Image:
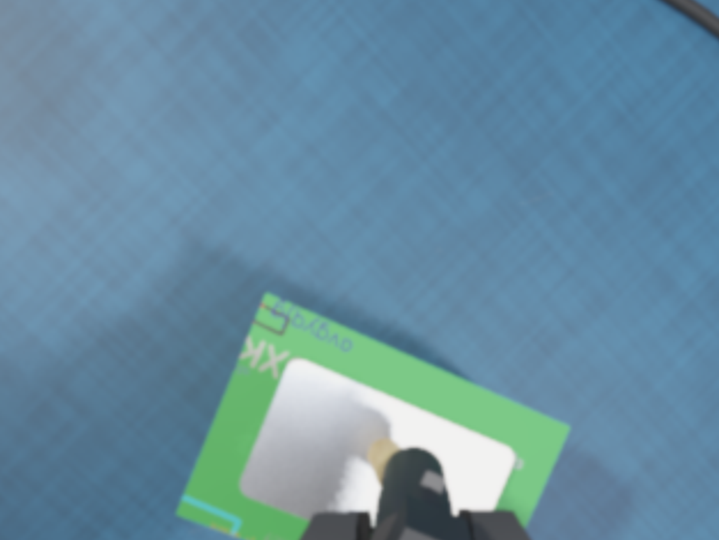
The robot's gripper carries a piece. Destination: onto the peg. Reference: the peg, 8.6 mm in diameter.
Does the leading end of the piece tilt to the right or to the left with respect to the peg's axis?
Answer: right
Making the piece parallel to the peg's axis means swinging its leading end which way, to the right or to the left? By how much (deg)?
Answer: 6° left
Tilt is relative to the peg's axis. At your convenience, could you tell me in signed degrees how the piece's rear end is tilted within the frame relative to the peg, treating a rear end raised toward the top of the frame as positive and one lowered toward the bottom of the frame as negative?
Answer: -2°
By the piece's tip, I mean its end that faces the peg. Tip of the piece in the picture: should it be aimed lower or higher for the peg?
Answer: lower
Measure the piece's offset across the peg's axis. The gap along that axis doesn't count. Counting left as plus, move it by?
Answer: 4 mm
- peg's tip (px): x=396, y=475
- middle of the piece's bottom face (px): x=414, y=476
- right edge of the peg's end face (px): x=416, y=475
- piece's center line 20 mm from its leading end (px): x=414, y=498
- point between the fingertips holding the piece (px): x=414, y=520
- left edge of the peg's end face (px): x=376, y=476
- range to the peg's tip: 18.8 cm
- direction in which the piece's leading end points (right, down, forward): [-0.06, -0.21, 0.98]
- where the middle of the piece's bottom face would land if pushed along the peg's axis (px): x=413, y=475
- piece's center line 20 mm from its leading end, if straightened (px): x=425, y=494
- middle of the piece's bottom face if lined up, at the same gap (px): x=397, y=476
